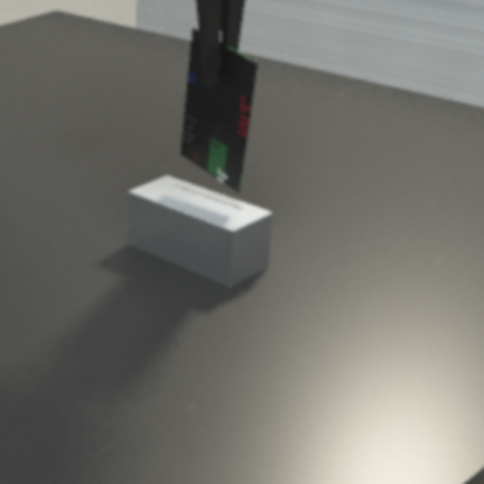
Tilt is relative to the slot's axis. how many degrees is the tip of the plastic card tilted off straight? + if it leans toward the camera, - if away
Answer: -10°

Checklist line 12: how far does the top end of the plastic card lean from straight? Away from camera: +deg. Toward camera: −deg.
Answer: -10°

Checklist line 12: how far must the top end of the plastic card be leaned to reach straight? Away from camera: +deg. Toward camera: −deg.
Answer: 10°

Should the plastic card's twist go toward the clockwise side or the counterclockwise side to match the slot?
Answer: counterclockwise

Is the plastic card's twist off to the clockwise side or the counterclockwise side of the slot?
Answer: clockwise

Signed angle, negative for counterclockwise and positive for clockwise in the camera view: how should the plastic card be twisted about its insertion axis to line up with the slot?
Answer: -7°

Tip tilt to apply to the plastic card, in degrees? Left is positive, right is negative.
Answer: -3°

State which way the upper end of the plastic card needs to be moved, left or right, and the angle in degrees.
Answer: Left, 3 degrees
